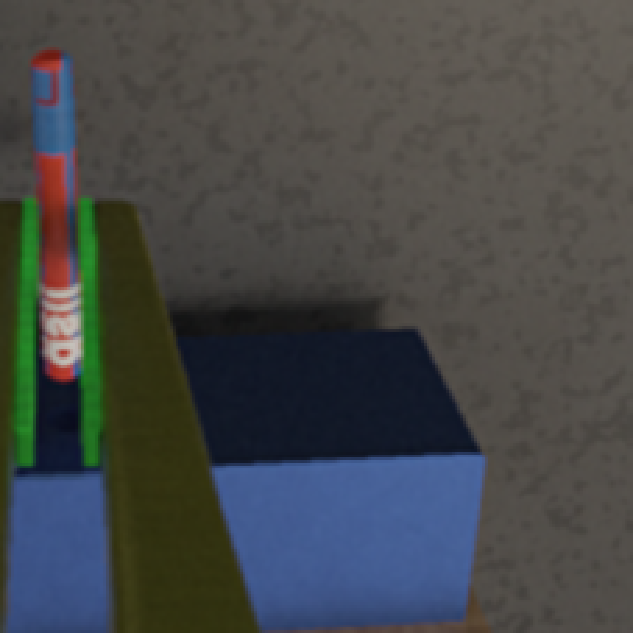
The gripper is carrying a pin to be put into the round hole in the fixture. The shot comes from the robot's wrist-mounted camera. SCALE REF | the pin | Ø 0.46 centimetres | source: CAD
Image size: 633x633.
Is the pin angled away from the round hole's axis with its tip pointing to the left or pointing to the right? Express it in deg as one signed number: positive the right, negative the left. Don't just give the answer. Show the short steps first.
Tip at [63, 371]
30 mm back along its center line: [55, 156]
If it were straight, that would be at [64, 152]
The difference has a component of 8.9 px to the left
At about 8.78 px/mm, that's 8.9 / 8.78 = 1.0 mm
Its tail end leans asin(1.0 / 30) = 2° that way, so its tip points to the right
Final answer: +2
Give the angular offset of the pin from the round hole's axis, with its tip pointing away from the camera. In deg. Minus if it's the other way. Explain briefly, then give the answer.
If it were straight, the pin would be seen about 53° from end-on
It's seen about 52° from end-on
Its tail end leans 53 - 52 = 1° nearer to the camera, so its tip points further from the camera
Final answer: +1
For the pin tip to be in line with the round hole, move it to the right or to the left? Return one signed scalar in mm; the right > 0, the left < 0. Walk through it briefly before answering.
Tip at [63, 371], round hole at [67, 418]
Gap along the axis ≈ 6.5 mm
Pushed straight in, it lands at [63, 415]
Its miss has a component of 4.0 px to the left
Scale that way ≈ 8.13 px/mm
Offset = 4.0 / 8.13 = 0.5 mm
Final answer: +0.5
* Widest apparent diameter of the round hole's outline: 41 px
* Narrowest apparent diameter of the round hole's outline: 27 px
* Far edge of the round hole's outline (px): [67, 405]
